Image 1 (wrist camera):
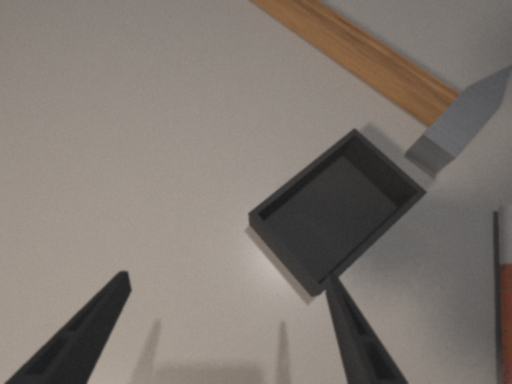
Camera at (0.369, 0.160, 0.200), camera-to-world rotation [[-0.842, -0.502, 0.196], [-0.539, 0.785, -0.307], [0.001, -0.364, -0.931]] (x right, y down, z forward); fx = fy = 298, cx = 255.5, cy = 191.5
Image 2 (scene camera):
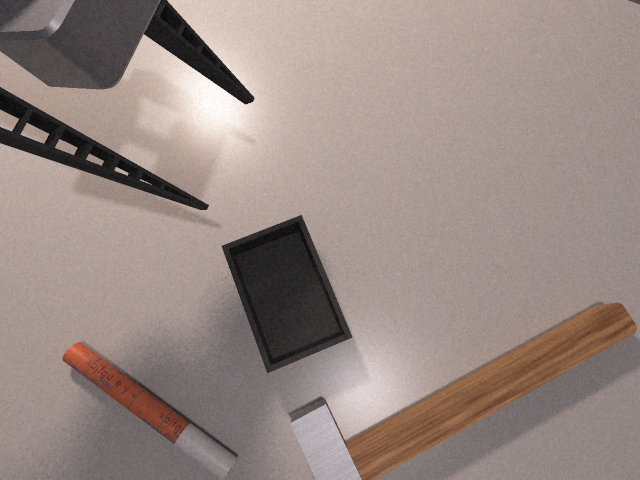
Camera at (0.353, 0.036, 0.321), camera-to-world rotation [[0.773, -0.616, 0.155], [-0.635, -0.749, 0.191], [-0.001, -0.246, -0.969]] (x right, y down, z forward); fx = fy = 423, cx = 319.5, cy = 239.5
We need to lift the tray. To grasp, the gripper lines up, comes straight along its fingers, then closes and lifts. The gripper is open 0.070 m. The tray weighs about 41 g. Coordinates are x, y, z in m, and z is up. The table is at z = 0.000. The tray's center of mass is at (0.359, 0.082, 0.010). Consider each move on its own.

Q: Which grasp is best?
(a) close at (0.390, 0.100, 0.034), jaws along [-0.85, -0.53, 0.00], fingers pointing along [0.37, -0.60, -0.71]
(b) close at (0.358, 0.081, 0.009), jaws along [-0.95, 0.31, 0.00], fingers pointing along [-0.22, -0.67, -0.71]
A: (b)

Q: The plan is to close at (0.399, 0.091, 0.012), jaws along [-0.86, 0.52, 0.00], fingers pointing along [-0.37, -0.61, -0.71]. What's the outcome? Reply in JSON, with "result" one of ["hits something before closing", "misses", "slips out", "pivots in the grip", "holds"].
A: {"result": "hits something before closing"}

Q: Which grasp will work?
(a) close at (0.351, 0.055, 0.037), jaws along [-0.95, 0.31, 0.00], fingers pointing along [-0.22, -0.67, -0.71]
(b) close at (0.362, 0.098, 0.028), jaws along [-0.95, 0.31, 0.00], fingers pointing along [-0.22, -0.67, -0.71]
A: (b)
